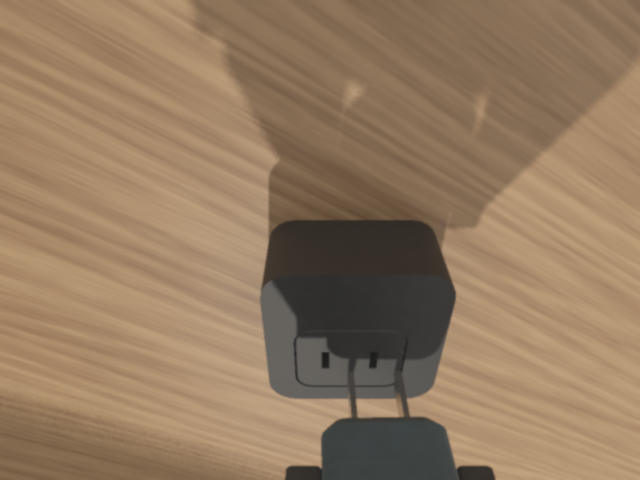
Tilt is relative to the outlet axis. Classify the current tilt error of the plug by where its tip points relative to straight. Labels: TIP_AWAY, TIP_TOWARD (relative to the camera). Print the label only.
TIP_TOWARD
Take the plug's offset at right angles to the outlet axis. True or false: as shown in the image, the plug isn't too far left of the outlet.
True
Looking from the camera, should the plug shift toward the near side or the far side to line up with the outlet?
Near side
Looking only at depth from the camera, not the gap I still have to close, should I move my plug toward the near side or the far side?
Toward the near side.
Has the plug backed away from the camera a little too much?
Yes
